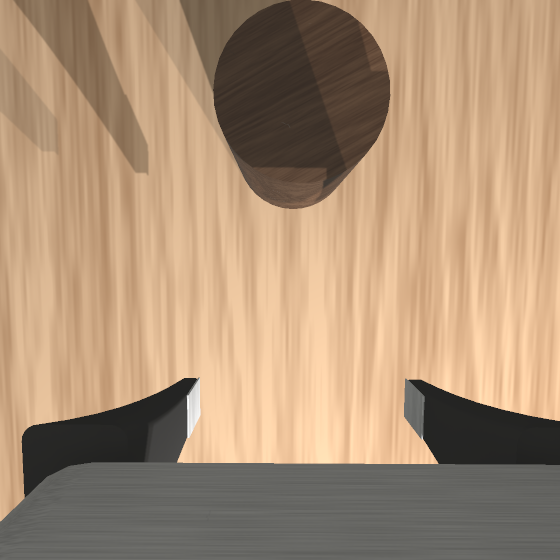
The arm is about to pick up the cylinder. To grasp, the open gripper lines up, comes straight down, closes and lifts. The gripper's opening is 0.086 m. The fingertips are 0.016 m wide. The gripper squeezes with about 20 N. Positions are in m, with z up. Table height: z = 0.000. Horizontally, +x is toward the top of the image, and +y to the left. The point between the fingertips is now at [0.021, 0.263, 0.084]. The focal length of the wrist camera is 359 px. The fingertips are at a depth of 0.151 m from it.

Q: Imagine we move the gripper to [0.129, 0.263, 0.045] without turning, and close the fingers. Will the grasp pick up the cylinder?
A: Yes
